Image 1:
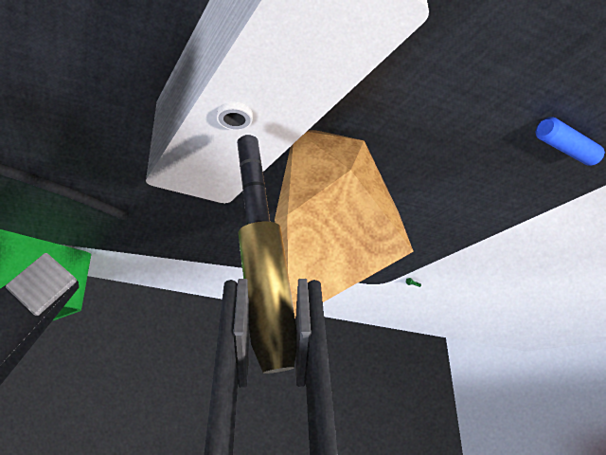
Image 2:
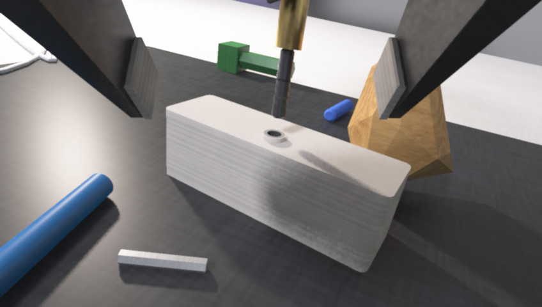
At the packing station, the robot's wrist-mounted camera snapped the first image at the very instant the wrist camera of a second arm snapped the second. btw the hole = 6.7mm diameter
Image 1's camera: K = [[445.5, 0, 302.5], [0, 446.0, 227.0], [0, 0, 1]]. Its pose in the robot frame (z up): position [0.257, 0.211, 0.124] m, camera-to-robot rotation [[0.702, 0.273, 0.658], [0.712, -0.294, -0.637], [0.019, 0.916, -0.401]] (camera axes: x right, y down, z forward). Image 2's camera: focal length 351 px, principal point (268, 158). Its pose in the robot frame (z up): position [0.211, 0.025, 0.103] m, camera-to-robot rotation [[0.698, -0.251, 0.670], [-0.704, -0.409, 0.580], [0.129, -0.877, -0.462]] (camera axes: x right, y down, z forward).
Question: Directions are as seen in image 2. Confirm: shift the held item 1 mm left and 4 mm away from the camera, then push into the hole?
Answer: No. That move goes the wrong way. Tilt the held item's rear end 8 degrees toward the camera, pivoting on its tip. Shift the held item 1 mm left and 4 mm toward the camera. Then slide it straight in.
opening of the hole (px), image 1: (234, 119)
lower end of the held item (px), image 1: (247, 138)
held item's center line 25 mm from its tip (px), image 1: (257, 214)
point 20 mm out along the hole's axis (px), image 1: (231, 177)
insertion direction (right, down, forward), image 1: [-0.02, -0.92, 0.40]
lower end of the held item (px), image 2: (278, 117)
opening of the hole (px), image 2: (274, 133)
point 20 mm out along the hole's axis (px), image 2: (280, 90)
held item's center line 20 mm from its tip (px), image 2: (284, 72)
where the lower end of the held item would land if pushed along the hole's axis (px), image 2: (276, 130)
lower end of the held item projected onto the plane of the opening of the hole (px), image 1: (247, 121)
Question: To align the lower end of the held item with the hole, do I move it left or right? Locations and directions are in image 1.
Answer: left
